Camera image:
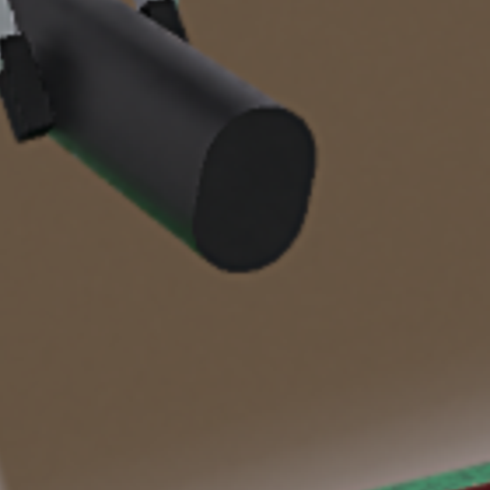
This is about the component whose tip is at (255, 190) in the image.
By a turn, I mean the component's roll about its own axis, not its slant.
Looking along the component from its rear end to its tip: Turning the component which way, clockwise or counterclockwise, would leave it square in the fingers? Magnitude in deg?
Clockwise, 17°

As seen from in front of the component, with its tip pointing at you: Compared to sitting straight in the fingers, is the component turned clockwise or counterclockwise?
Clockwise

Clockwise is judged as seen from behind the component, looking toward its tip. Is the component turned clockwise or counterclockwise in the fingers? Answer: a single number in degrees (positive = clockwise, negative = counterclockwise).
-17
